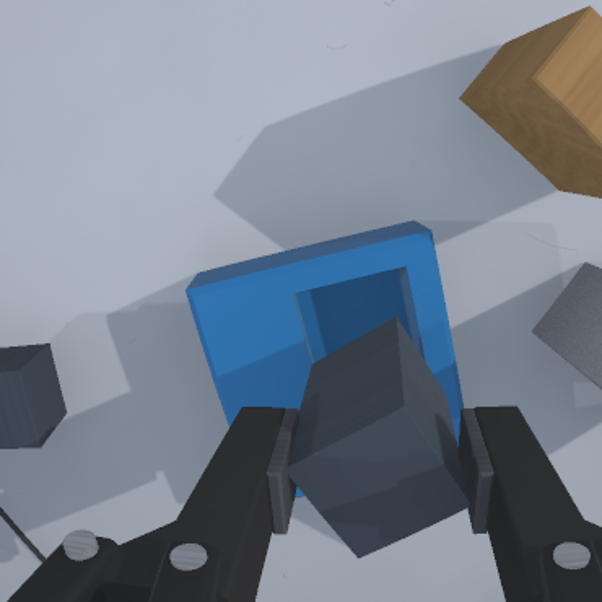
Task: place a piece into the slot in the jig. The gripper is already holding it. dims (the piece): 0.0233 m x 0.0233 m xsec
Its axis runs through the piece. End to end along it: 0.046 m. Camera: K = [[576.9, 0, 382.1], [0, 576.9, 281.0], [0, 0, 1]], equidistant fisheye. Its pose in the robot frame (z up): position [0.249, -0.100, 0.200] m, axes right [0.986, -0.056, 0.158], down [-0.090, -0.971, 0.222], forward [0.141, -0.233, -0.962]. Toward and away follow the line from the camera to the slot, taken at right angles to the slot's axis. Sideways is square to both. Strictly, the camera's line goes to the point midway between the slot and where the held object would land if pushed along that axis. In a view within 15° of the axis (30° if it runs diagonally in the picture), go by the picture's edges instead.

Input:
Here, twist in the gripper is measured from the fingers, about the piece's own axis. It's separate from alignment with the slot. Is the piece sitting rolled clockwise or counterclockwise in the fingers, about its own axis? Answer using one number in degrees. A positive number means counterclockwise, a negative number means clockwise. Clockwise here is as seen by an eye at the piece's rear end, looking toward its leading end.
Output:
31.2
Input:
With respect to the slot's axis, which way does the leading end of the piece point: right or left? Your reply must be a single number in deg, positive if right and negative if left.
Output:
8.8
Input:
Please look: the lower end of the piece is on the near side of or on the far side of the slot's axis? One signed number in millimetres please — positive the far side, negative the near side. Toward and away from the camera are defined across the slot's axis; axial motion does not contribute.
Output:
8.6
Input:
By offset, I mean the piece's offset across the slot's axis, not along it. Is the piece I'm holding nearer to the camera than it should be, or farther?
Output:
It's farther than it should be.
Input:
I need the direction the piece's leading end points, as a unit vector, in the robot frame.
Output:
[0.15, 0.02, -0.99]
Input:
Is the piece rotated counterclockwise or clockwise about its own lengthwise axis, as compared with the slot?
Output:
Counterclockwise
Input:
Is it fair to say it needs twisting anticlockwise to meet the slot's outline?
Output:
No
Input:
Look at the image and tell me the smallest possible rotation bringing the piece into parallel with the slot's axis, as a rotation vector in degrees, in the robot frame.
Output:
[-1, 9, 0]
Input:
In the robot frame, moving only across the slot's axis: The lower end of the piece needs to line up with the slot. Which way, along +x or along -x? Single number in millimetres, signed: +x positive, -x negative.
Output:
-2.2
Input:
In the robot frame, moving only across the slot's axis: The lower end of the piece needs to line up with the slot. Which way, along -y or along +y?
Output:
+y
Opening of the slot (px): [362, 334]
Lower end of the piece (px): [379, 379]
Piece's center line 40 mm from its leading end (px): [379, 471]
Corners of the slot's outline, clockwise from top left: [292, 293], [406, 265], [427, 370], [320, 398]
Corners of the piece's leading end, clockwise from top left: [312, 364], [396, 316], [445, 393], [363, 437]
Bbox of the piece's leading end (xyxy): [312, 316, 445, 437]
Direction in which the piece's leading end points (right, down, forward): [-0.01, -0.25, 0.97]
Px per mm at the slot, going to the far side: 3.7
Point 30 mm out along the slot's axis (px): [380, 379]
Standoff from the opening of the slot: 10.6 mm
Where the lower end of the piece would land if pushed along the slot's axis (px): [373, 363]
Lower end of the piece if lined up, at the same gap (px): [367, 347]
